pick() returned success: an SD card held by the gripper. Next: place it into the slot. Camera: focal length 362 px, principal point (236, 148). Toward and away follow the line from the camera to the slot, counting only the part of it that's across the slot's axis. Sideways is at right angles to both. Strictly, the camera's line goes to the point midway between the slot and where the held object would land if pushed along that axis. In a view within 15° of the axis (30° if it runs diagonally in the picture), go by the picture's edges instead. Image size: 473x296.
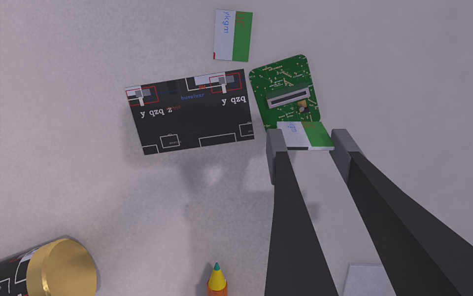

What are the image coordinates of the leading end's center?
(298, 123)

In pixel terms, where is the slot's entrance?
(288, 98)

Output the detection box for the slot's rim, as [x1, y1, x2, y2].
[270, 91, 306, 105]

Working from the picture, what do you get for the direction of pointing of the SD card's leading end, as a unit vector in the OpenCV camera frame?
[0.00, -0.43, 0.90]

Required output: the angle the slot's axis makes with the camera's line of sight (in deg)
19 degrees

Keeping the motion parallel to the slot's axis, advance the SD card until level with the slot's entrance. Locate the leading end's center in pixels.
(286, 95)

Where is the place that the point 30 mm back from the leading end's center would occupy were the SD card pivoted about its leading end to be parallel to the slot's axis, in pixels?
(308, 146)

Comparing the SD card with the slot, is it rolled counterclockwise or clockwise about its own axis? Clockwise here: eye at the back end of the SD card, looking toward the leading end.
clockwise

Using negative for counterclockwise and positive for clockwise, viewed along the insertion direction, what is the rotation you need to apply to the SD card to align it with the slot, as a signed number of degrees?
-18°

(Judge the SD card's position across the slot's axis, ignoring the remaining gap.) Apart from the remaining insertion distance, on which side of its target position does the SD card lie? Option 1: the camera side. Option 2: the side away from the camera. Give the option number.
1

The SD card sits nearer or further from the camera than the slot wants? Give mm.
Nearer, 3 mm.

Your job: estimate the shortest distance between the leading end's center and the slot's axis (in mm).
3 mm
